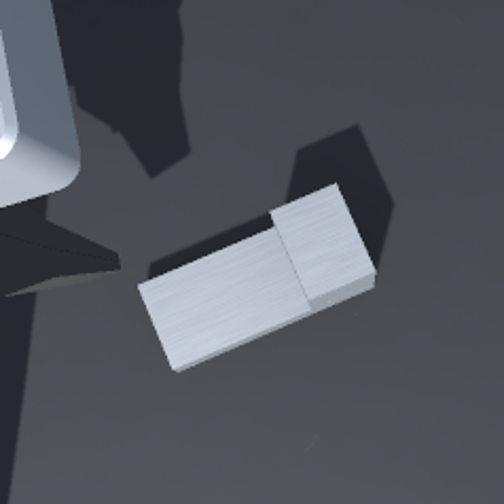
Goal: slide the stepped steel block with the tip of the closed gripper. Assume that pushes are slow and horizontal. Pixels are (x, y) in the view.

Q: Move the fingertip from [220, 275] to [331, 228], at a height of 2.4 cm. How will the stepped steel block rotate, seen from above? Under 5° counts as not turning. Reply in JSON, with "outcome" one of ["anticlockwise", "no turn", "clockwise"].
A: {"outcome": "clockwise"}
